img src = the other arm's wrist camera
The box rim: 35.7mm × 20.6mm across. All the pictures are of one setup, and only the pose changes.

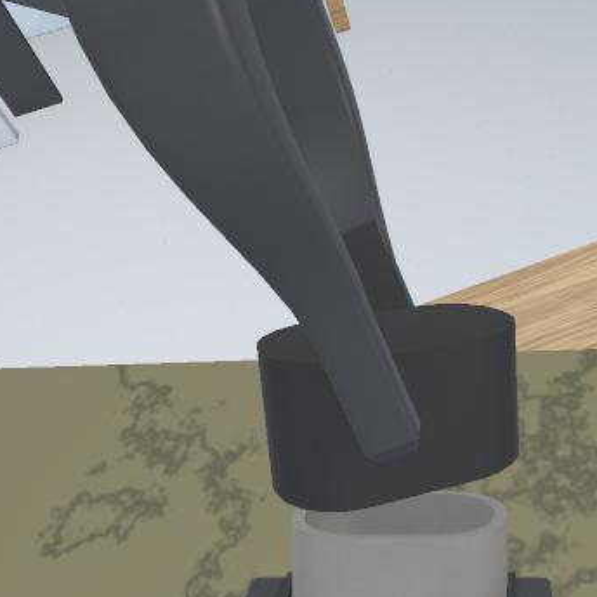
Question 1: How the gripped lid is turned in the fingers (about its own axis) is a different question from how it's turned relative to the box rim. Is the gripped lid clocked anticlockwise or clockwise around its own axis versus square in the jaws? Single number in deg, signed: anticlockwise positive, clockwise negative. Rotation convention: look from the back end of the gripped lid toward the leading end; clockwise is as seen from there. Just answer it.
24.5
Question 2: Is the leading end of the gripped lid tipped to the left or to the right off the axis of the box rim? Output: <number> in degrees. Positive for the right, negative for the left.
3.3
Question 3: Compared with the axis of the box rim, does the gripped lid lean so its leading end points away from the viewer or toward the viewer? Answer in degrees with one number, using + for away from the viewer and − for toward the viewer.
7.5
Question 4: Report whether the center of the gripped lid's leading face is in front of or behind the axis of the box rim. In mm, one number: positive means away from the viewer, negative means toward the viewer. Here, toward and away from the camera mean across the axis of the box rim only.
-5.7
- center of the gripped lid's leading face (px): (398, 462)

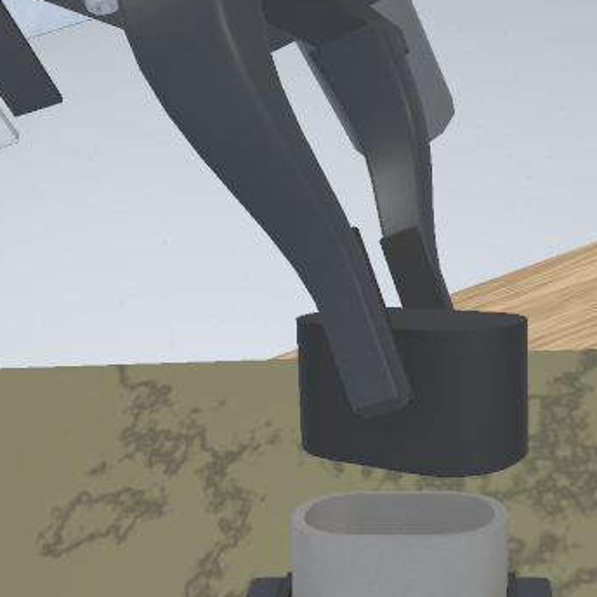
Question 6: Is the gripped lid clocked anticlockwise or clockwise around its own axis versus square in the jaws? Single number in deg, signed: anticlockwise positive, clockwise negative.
-14.3
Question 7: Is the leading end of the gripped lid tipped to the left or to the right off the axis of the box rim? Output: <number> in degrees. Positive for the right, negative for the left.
1.0
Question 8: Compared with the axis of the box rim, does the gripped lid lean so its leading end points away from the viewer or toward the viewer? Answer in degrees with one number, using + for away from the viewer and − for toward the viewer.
0.3
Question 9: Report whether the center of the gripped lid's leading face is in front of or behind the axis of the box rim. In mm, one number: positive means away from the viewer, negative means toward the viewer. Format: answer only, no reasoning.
1.1
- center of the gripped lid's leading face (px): (412, 446)

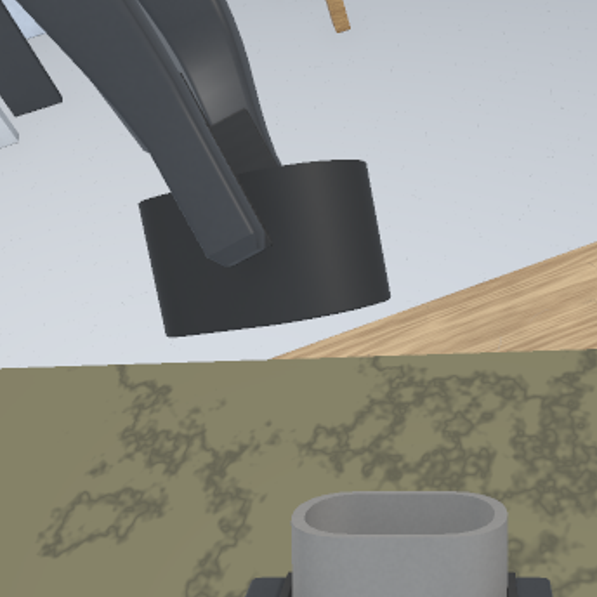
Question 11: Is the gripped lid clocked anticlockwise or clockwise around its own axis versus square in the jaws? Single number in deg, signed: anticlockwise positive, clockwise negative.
-29.8
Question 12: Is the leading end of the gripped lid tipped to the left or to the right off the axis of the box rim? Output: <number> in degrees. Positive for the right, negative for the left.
9.7
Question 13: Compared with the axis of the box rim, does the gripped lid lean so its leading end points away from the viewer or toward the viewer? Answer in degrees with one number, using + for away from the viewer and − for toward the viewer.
-2.2
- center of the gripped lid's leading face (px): (277, 317)

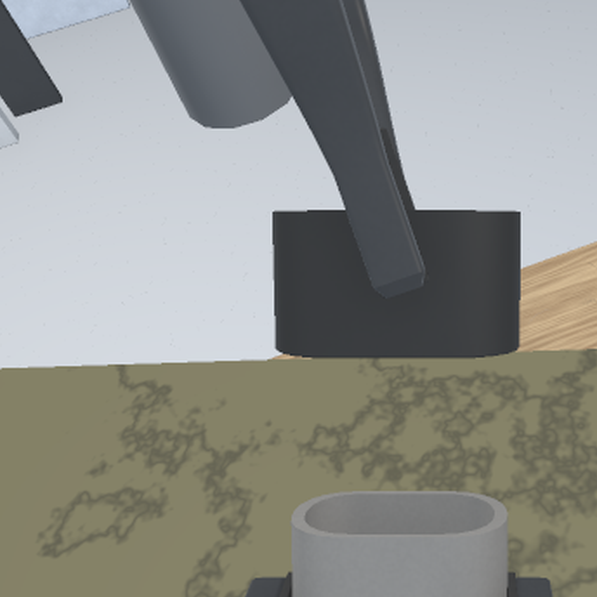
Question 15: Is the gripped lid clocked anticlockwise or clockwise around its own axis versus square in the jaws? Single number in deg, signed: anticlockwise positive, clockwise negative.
0.0
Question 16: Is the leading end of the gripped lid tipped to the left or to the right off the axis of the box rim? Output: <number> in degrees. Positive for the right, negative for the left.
0.0
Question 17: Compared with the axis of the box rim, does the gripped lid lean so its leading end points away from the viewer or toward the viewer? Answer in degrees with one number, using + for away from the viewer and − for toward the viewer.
0.0
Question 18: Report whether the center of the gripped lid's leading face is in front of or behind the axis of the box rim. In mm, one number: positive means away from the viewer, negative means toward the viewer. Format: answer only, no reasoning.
0.0
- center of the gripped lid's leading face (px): (399, 346)

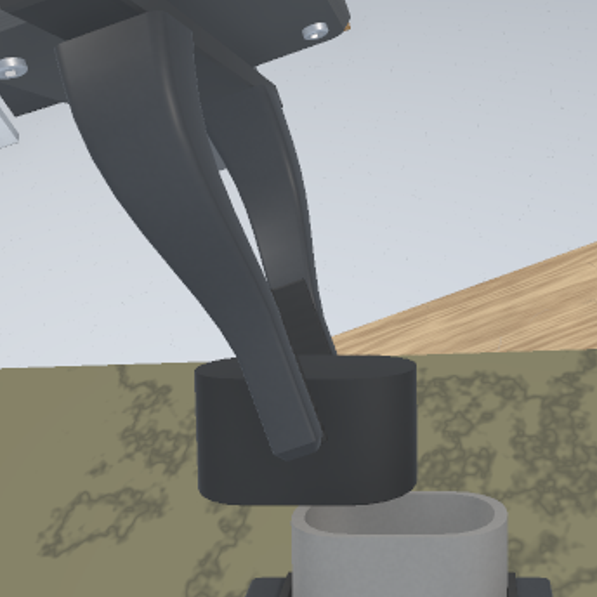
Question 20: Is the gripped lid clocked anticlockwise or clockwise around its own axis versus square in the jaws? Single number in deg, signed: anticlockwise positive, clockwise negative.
0.0
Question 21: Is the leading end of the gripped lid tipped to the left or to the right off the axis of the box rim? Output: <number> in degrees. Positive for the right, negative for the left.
0.0
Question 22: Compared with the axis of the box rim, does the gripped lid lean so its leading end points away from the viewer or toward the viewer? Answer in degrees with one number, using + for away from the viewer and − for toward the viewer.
0.0
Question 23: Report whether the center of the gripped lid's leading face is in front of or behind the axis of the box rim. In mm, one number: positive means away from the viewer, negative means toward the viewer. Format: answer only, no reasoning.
15.5
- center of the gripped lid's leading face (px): (310, 482)

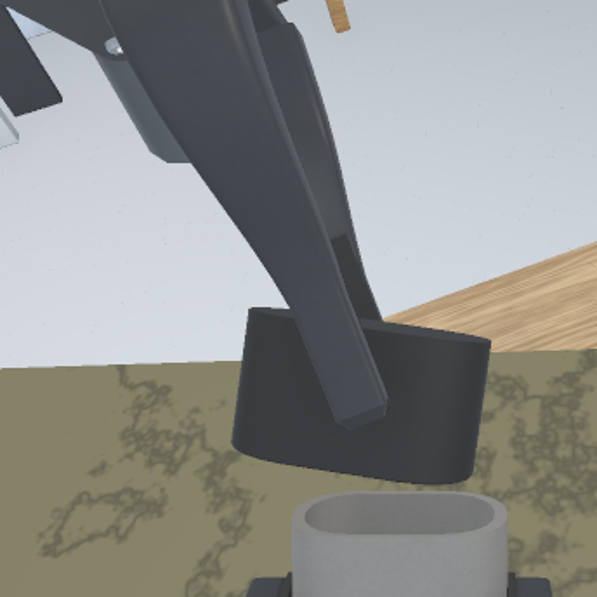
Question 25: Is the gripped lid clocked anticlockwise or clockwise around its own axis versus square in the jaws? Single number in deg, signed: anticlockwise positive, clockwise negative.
-6.7
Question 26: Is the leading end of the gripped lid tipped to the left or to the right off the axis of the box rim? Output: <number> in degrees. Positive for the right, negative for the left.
-8.4
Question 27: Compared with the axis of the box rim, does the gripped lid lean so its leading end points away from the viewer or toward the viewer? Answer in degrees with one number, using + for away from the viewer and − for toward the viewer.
-3.5
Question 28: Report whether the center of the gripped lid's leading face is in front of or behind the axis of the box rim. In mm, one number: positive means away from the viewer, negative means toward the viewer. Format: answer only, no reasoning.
-1.0
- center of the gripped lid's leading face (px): (354, 456)

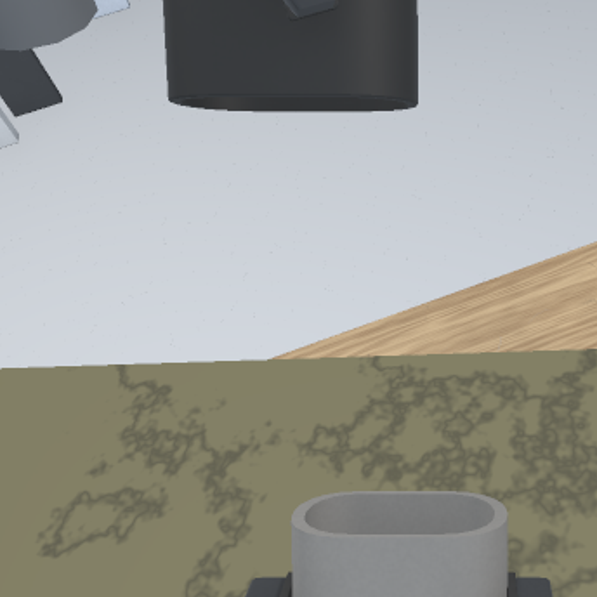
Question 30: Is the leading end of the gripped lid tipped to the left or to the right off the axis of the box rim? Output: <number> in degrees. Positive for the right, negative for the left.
0.2
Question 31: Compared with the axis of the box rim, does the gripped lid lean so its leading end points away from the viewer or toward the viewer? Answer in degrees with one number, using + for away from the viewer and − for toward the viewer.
3.1
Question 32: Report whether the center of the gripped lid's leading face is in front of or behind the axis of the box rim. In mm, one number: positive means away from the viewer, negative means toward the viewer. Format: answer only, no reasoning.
4.8
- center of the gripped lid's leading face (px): (296, 104)

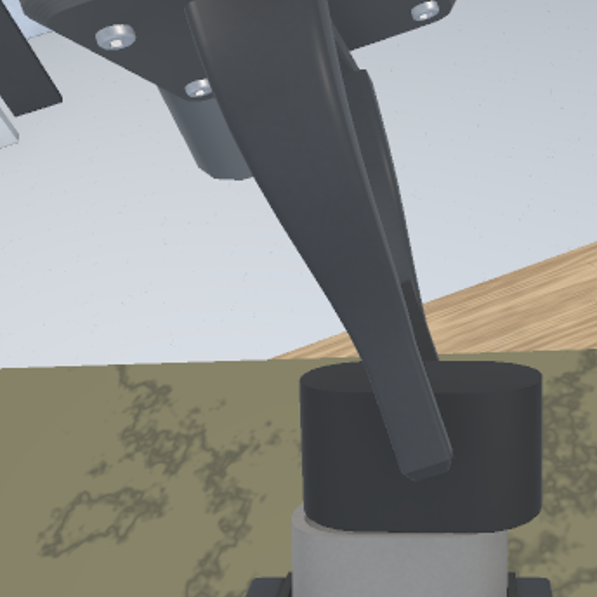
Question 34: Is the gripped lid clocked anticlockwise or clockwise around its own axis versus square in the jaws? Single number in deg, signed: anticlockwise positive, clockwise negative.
-3.0
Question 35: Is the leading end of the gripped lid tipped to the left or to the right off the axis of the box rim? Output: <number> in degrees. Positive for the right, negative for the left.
0.6
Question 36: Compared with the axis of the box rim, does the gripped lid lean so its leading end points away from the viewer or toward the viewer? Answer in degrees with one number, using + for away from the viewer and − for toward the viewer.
1.3
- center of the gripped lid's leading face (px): (423, 503)
